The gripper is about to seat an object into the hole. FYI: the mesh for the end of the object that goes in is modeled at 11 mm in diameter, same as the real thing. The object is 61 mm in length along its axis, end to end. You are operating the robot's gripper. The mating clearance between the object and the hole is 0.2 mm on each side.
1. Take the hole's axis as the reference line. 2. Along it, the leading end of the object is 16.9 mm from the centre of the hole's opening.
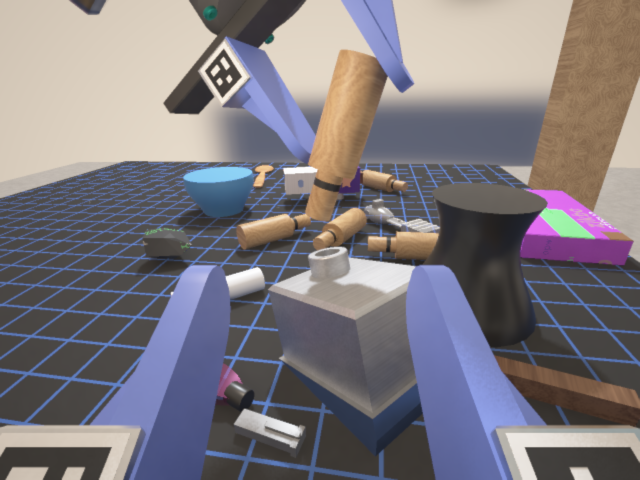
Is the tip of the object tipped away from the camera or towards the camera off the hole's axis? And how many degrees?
Away, 10°

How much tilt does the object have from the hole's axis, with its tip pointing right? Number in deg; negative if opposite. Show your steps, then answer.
Tip at (317, 216)
50 mm back along its center line: (355, 91)
If it were straight, that would be at (292, 91)
The difference has a component of 60.0 px right
At about 2.64 px/mm, that's 60.0 / 2.64 = 22.7 mm
Its tail end leans asin(22.7 / 50) = 27° that way, so its tip points left
Answer: -27
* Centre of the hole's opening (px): (327, 252)
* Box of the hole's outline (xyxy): [314, 248, 340, 256]
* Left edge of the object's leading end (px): (305, 213)
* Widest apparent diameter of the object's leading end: 25 px
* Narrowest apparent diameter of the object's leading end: 7 px
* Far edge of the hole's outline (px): (326, 249)
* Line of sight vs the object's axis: 74°
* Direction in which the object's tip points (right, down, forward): [-0.28, 0.89, 0.35]
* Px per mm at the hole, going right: 2.3
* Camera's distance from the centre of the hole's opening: 15.0 cm
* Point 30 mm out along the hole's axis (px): (314, 184)
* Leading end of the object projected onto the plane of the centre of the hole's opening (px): (324, 254)
